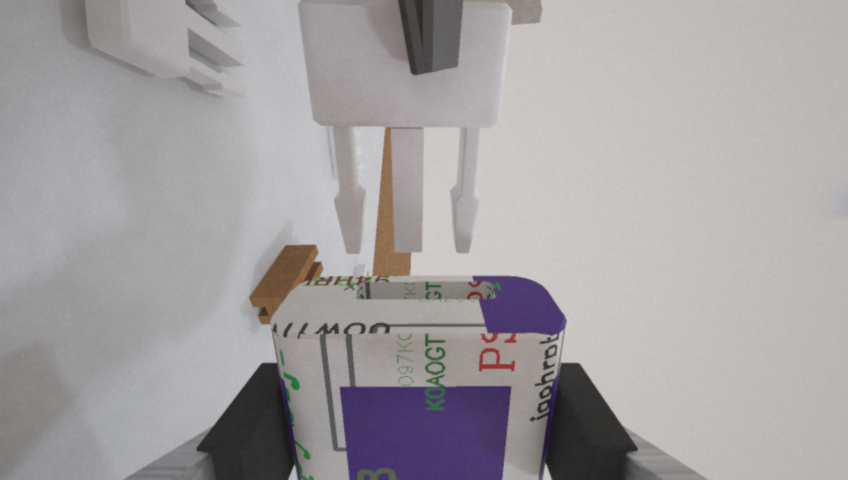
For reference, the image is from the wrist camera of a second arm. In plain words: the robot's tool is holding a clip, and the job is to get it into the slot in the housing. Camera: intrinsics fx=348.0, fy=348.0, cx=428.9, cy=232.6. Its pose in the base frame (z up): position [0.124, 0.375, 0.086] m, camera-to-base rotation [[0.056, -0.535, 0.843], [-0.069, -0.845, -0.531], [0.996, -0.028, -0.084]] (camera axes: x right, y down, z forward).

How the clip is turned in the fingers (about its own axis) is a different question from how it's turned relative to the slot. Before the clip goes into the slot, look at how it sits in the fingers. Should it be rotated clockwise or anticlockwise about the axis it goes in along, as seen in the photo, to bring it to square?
It should be rotated anticlockwise.

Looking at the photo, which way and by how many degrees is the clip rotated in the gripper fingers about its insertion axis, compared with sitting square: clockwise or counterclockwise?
clockwise, 30°

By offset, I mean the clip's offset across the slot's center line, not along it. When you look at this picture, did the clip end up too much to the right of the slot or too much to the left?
left

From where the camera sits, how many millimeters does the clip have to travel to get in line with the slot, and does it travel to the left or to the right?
4 mm, to the right

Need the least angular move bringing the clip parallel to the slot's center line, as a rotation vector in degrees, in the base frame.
[-2, 1, -9]

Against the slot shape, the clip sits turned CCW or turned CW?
CCW

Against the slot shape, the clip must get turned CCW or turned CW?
CW

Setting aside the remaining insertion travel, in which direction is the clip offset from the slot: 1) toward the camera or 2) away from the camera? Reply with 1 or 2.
2

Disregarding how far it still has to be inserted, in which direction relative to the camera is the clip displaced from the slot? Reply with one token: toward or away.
away

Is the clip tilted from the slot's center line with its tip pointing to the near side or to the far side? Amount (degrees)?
10 deg to the far side

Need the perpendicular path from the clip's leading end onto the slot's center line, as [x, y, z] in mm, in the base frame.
[-3.4, 0.5, 4.3]

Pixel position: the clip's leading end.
[408, 245]

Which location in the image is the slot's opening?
[425, 290]

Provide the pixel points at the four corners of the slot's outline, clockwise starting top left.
[360, 281], [490, 281], [496, 299], [353, 299]

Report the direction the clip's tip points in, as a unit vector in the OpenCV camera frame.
[-0.02, 0.88, 0.48]

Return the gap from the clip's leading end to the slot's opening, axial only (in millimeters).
10

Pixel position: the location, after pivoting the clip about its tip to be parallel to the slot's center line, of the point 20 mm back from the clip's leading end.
[406, 160]

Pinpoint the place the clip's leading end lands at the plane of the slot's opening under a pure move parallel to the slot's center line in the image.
[409, 282]
